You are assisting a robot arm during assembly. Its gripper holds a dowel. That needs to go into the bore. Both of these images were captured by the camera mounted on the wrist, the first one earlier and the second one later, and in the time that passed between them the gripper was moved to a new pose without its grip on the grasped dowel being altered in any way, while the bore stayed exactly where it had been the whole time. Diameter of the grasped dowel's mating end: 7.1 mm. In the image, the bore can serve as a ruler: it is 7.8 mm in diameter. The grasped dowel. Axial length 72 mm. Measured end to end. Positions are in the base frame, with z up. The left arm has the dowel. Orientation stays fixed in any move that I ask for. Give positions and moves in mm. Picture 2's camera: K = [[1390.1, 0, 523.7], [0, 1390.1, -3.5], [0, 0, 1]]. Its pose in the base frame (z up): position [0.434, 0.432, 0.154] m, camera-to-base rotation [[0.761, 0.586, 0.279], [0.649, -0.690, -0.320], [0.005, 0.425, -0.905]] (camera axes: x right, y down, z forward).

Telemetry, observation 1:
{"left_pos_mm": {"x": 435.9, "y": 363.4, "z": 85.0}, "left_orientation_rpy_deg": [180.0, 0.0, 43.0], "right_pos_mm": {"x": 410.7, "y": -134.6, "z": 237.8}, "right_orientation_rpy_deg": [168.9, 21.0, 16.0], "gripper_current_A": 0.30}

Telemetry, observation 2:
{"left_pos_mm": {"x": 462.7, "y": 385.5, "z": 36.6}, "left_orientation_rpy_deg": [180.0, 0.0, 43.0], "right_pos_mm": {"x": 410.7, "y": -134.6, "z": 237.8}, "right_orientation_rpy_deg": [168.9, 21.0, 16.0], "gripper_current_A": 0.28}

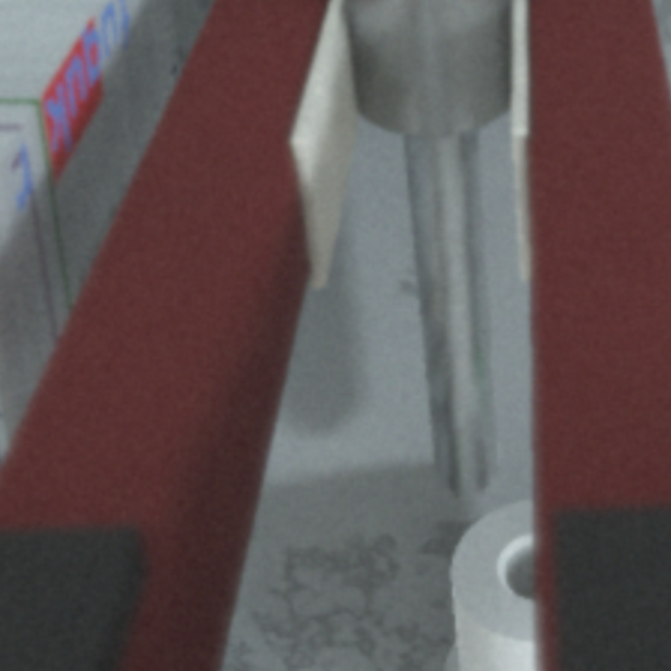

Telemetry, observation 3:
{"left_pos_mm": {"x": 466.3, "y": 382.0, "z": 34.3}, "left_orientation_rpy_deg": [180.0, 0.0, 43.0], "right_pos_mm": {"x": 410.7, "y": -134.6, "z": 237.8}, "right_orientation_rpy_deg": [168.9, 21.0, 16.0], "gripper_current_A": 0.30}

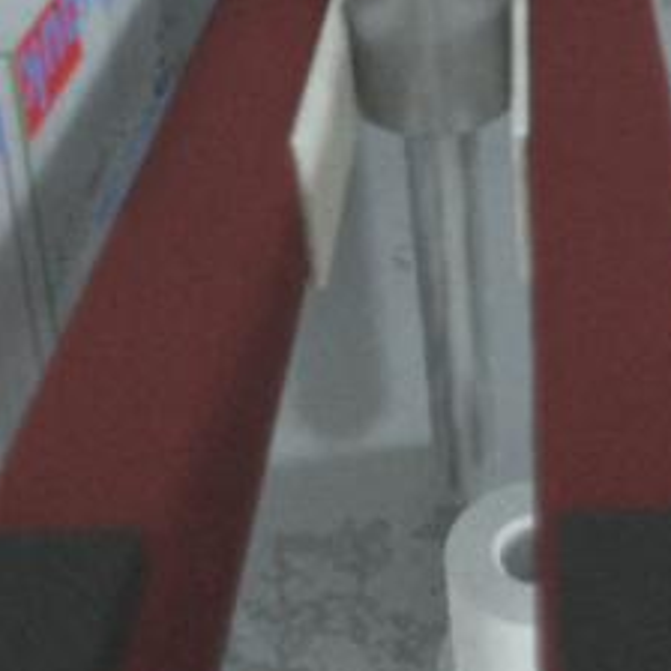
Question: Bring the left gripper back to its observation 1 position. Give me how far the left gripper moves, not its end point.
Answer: {"x": -30.4, "y": -18.6, "z": 50.7}
